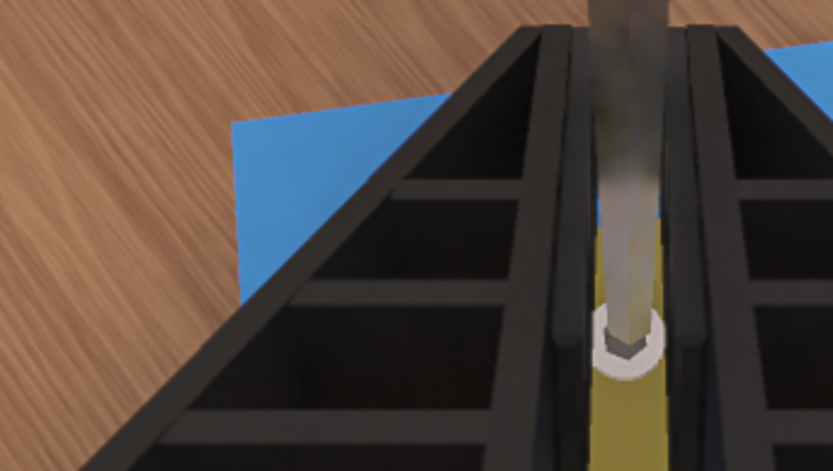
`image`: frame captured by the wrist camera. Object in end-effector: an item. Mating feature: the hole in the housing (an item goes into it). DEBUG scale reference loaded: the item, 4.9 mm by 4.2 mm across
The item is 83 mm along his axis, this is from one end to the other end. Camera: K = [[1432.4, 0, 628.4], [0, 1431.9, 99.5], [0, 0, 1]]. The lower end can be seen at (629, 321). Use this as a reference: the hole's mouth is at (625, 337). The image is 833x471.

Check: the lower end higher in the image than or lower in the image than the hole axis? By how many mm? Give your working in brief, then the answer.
Lower end at (629, 321), hole at (625, 337)
Gap along the axis ≈ 20.4 mm
Pushed straight in, it lands at (629, 357)
Its miss has a component of 20.4 px down in the image
Scale that way ≈ 8.8 px/mm
Offset = 20.4 / 8.8 = 2.3 mm
Final answer: Lower, 2.3 mm
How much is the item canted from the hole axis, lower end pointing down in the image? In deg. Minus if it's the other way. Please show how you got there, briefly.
Lower end at (629, 321)
50 mm back along its center line: (628, 145)
If it were straight, that would be at (629, 172)
The difference has a component of 26.9 px up in the image
At about 14.16 px/mm, that's 26.9 / 14.16 = 1.9 mm
Its tail end leans asin(1.9 / 50) = 2° that way, so its lower end points down in the image
Final answer: +2
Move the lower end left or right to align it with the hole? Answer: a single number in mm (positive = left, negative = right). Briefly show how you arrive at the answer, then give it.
Lower end at (629, 321), hole at (625, 337)
Gap along the axis ≈ 20.4 mm
Pushed straight in, it lands at (629, 357)
Its miss has a component of 4.3 px right
Scale that way ≈ 8.82 px/mm
Offset = 4.3 / 8.82 = 0.5 mm
Final answer: +0.5
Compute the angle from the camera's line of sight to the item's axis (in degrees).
14°
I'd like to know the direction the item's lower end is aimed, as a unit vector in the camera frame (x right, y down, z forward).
[0.00, 0.38, 0.92]
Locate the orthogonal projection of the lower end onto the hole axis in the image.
(624, 298)
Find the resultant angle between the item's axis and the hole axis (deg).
2°
